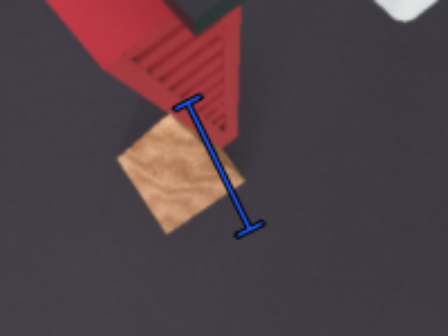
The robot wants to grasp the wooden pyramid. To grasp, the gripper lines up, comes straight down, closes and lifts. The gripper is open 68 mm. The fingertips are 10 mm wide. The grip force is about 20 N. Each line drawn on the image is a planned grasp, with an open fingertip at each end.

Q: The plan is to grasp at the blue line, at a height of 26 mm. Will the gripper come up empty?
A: No.
